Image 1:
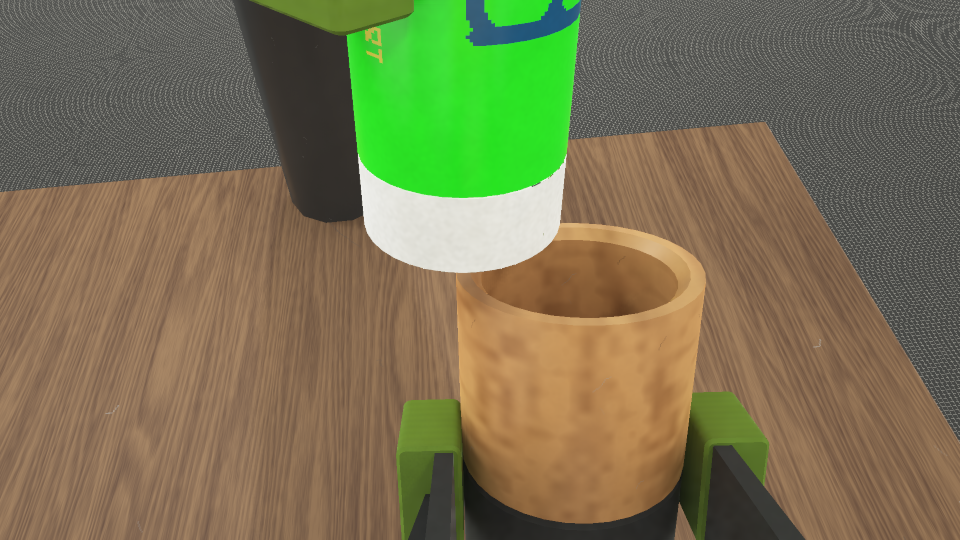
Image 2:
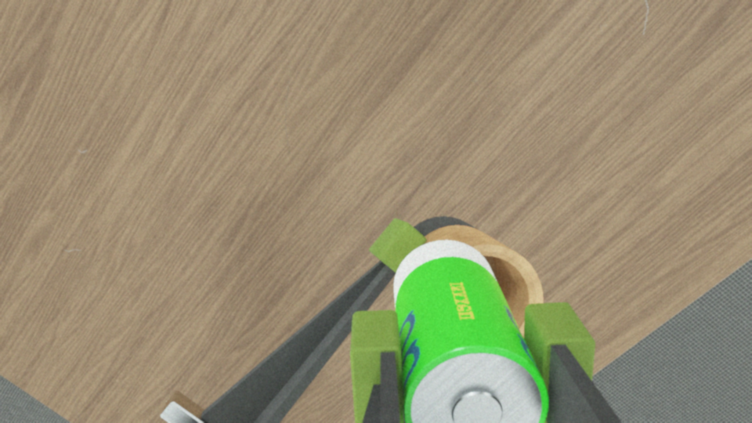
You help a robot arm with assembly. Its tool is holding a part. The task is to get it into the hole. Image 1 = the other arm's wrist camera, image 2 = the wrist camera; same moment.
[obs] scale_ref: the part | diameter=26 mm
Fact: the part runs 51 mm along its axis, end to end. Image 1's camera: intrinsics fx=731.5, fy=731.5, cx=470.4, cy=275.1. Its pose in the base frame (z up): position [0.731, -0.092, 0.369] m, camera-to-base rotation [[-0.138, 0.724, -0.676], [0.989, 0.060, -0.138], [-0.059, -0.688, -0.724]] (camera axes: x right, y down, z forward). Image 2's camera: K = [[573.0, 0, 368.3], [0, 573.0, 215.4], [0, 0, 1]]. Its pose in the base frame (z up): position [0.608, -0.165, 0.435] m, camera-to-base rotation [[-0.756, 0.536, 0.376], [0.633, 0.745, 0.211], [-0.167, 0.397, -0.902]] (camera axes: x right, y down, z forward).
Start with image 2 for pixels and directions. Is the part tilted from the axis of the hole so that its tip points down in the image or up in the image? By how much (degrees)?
10° up
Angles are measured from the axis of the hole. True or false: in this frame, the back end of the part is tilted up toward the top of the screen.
False
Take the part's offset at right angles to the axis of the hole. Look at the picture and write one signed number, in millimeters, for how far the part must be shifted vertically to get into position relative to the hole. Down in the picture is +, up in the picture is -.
+8.6 mm
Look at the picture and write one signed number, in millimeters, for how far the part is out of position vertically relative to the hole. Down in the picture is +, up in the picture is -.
-8.6 mm
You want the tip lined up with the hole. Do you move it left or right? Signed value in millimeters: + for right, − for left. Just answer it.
14.0
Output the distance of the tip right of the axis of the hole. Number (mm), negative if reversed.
-14.0
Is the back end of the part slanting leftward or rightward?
It slants leftward.
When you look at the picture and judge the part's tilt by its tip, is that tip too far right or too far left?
The tip is too far right.
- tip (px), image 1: (462, 217)
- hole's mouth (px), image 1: (578, 266)
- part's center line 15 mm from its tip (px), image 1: (462, 112)
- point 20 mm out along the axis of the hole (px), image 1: (583, 127)
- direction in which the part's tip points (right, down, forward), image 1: [-0.01, 0.80, 0.60]
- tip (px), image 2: (443, 285)
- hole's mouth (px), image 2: (483, 305)
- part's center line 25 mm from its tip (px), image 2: (456, 336)
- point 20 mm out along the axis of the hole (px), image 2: (508, 329)
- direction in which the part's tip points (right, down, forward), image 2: [0.01, -0.33, 0.94]
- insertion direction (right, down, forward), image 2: [-0.11, -0.16, 0.98]
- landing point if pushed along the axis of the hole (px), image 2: (435, 276)
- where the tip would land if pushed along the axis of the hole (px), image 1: (464, 277)
